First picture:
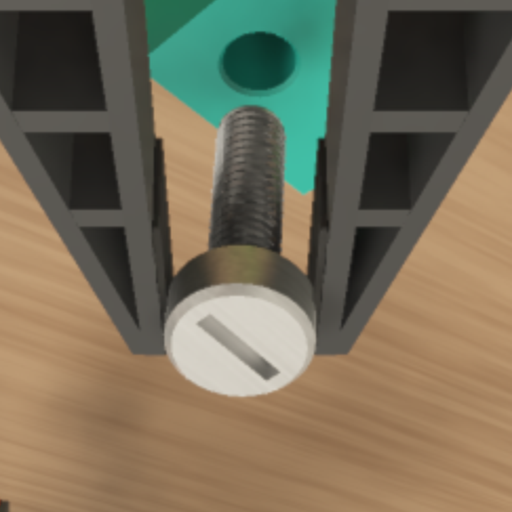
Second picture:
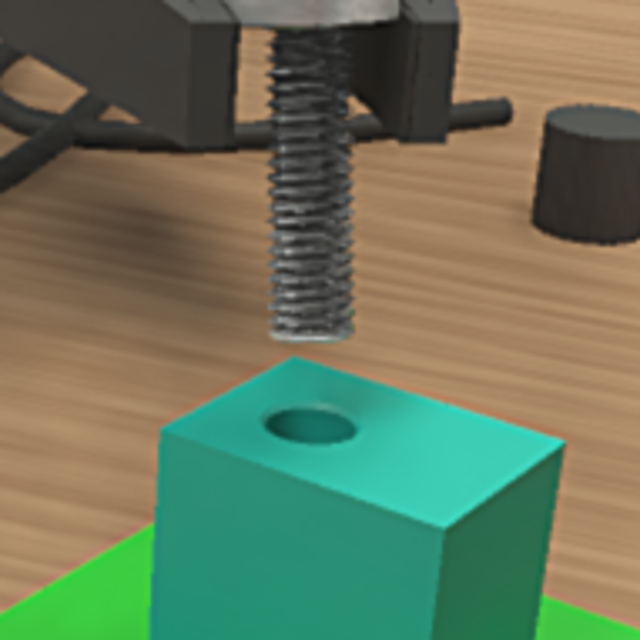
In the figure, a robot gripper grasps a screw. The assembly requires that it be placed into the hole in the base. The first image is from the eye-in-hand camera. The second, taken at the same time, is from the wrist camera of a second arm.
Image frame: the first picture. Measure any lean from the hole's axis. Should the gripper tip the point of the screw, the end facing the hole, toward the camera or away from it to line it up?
Toward the camera
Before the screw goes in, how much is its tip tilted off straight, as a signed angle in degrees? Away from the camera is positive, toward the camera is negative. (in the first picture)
+12°
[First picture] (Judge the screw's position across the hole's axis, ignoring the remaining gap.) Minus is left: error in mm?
-1.2 mm
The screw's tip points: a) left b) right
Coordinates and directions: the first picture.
b
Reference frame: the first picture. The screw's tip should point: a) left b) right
a
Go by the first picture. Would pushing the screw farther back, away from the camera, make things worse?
Yes
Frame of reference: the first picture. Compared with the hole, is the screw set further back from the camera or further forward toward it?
Further back
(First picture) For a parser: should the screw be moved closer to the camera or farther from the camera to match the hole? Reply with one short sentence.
It should be moved closer to the camera.
